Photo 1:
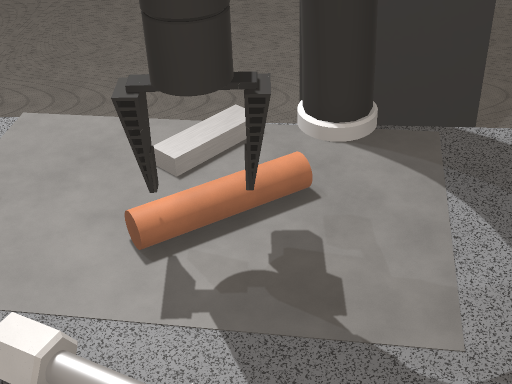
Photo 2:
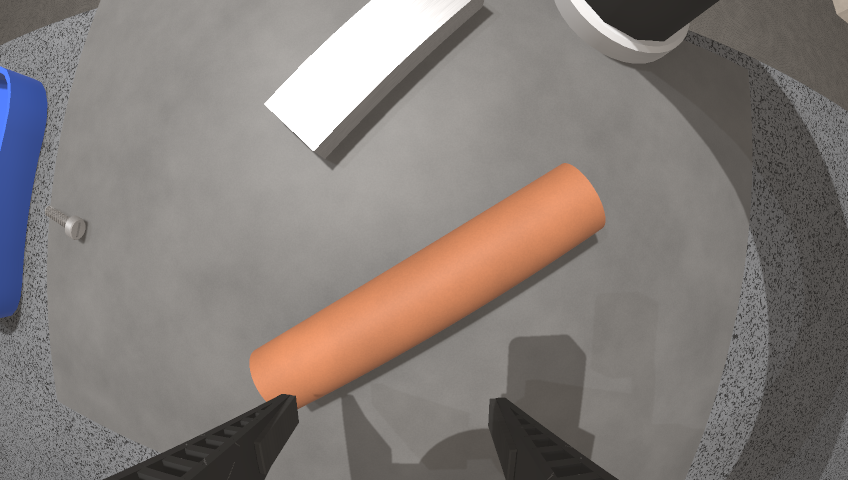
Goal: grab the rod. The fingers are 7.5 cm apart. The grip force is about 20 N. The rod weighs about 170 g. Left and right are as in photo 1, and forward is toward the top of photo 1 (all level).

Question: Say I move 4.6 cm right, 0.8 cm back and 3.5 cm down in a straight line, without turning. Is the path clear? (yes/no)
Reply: yes
